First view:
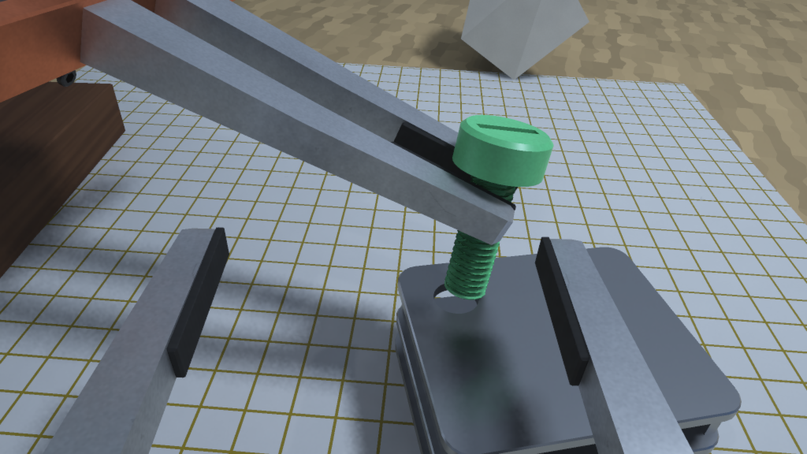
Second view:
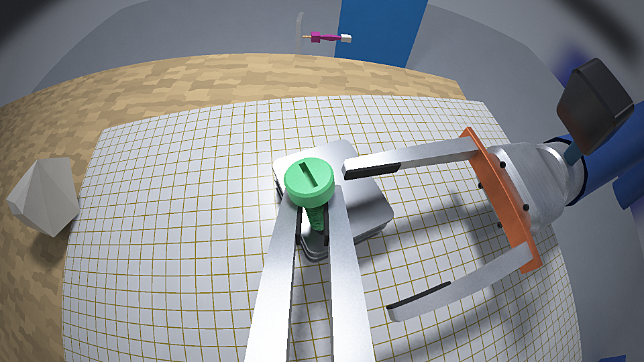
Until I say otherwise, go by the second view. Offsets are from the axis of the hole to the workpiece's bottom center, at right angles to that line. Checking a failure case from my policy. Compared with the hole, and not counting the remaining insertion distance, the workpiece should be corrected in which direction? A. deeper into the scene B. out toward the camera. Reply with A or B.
B
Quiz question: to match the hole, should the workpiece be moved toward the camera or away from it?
Toward it
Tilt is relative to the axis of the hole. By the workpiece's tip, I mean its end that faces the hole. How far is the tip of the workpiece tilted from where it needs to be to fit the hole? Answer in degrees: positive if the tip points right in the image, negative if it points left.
+12°
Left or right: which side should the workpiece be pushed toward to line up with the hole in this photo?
right
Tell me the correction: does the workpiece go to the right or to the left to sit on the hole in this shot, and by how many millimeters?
To the right, 3 millimeters
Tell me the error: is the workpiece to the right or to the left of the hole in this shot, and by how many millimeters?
To the left, 3 millimeters
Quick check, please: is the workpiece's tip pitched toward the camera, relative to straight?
Yes
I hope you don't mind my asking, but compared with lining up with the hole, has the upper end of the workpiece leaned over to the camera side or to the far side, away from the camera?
Far side
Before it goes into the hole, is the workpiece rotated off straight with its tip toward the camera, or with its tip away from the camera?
It's rotated with its tip toward the camera.
